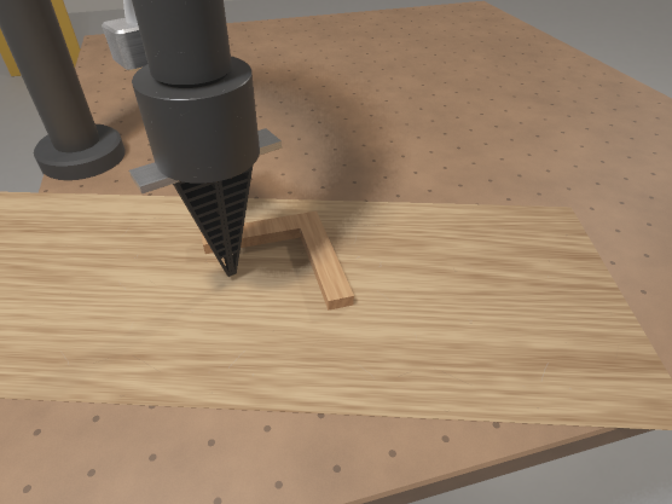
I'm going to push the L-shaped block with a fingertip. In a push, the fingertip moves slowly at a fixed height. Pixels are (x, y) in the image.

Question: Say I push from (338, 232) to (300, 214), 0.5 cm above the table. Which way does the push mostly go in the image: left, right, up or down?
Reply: left

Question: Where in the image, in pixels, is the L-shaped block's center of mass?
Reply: (289, 245)

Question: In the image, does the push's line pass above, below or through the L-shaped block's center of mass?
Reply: Above it

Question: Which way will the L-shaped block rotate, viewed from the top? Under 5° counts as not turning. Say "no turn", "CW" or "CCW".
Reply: CCW
